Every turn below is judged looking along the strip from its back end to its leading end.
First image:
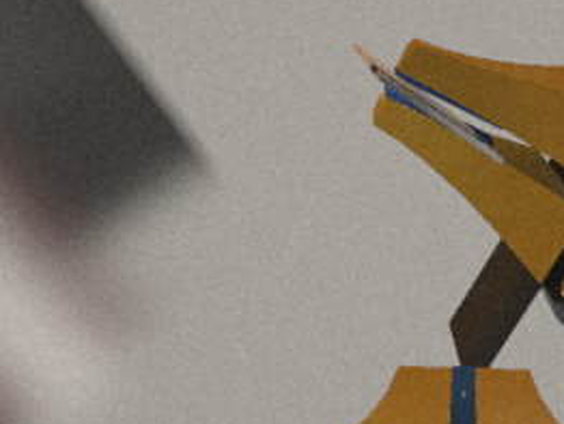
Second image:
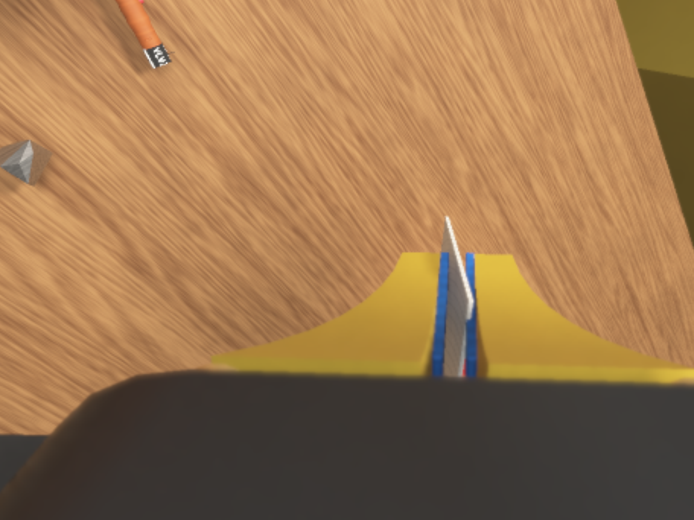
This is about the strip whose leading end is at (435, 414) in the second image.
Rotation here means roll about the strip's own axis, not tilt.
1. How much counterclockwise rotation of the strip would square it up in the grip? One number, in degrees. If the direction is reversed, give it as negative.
-9.0
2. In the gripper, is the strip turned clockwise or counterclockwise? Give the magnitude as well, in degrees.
9.0 deg counterclockwise
